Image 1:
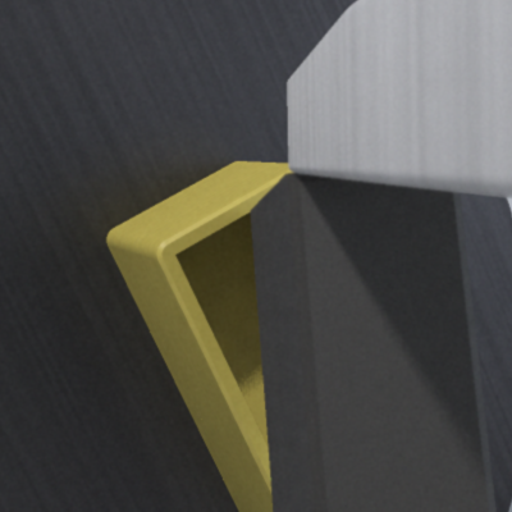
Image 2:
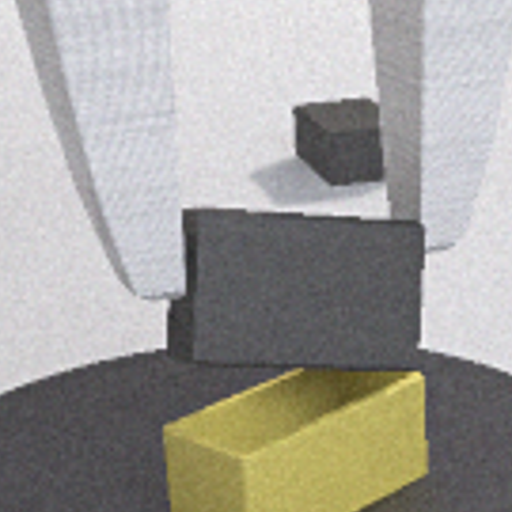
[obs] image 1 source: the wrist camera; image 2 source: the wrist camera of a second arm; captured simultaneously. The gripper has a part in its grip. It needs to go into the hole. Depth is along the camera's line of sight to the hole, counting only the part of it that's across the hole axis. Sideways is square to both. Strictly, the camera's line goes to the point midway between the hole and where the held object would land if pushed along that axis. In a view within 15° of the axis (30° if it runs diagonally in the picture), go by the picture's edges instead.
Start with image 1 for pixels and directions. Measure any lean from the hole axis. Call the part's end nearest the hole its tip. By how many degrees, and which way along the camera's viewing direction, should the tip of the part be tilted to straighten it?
19° toward the camera
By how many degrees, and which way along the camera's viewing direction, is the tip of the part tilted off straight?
19° away from the camera
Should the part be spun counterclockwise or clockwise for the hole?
Counterclockwise
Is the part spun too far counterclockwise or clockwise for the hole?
Clockwise
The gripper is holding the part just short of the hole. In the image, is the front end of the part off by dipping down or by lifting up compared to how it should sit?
down
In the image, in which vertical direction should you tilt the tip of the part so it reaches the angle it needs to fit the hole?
Up
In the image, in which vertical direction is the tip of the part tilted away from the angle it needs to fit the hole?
Down
